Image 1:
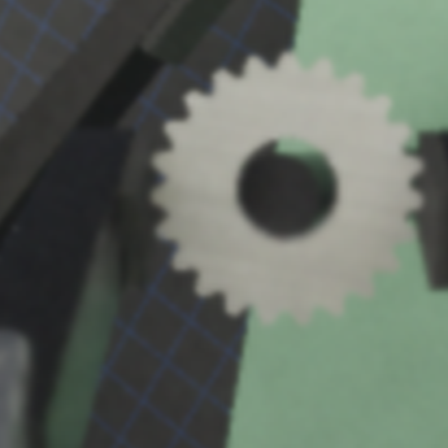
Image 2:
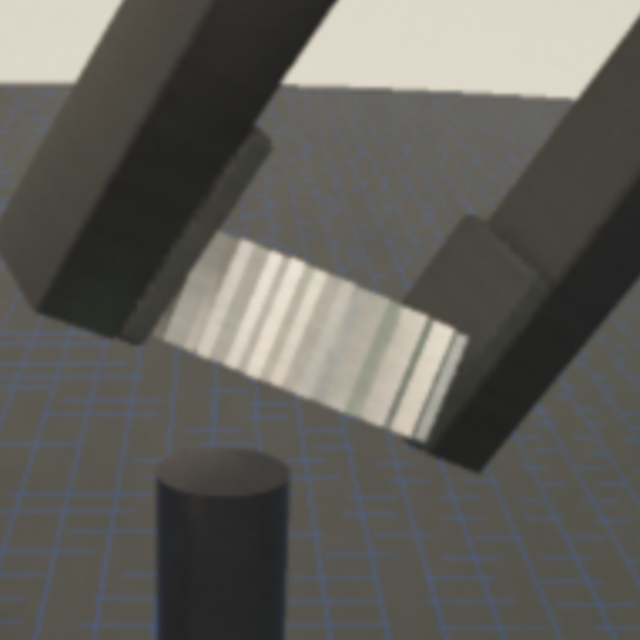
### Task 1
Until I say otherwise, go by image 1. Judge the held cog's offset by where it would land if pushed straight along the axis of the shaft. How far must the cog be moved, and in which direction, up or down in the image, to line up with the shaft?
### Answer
1.0 mm down
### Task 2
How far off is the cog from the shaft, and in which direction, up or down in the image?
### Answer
1.0 mm up
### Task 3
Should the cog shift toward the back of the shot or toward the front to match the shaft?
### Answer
Toward the back
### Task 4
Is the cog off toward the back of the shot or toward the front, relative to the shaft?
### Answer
Toward the front
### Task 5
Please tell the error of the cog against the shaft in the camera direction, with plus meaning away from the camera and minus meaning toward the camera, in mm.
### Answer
-4.2 mm
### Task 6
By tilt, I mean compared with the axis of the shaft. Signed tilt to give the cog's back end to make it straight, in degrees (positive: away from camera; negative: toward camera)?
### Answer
+25.5°
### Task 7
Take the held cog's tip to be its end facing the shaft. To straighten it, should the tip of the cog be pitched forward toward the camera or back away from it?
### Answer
The tip should be pitched forward toward the camera.
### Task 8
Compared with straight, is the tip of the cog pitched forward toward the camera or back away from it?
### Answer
The tip is pitched back away from the camera.
